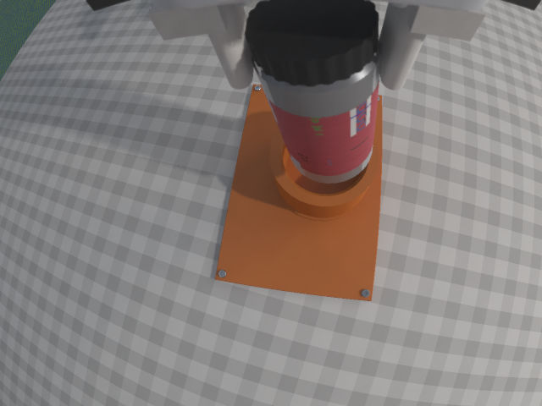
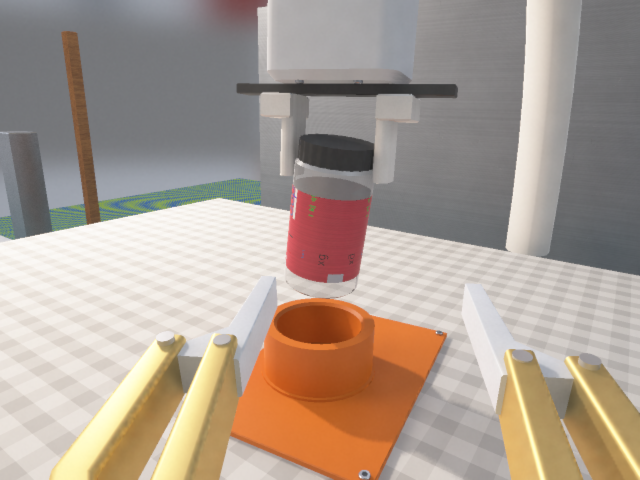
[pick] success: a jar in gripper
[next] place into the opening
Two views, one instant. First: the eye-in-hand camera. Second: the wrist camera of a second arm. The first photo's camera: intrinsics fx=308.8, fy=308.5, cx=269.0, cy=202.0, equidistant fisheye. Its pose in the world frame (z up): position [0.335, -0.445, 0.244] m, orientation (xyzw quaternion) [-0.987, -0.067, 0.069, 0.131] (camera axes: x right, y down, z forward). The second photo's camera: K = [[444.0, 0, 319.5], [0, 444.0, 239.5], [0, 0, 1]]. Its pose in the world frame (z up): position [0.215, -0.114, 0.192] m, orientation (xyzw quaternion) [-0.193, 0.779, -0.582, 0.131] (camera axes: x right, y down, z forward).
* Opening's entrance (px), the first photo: [324, 153]
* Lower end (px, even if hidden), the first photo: [330, 146]
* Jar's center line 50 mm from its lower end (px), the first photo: [323, 92]
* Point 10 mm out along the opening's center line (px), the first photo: [325, 146]
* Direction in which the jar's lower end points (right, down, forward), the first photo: [0.24, 0.32, 0.92]
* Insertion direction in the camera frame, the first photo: [0.12, 0.27, 0.96]
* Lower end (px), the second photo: [320, 281]
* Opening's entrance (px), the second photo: [319, 320]
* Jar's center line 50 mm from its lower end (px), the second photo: [329, 211]
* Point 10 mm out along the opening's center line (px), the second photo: [319, 307]
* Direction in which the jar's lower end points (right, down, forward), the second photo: [-0.12, 0.92, 0.38]
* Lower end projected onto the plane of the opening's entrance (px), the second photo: [319, 315]
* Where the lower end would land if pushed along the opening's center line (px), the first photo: [328, 162]
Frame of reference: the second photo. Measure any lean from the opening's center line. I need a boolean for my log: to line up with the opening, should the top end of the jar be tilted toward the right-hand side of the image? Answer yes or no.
no
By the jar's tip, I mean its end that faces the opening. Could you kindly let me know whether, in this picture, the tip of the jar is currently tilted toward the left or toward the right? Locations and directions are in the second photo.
The tip is tilted toward the left.
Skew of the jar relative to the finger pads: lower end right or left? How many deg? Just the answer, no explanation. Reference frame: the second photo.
Left, 7°
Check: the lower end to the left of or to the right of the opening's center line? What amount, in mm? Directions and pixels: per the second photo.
0 mm
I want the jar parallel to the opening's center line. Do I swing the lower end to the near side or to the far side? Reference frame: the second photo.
Near side
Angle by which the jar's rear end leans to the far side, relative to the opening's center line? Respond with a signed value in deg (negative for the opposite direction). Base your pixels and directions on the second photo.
-6
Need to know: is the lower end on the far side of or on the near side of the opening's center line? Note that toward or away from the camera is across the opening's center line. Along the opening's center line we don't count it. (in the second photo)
Far side
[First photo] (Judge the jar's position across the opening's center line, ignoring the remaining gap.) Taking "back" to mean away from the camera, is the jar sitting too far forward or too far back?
too far forward
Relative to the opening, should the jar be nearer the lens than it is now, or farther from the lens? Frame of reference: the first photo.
Farther
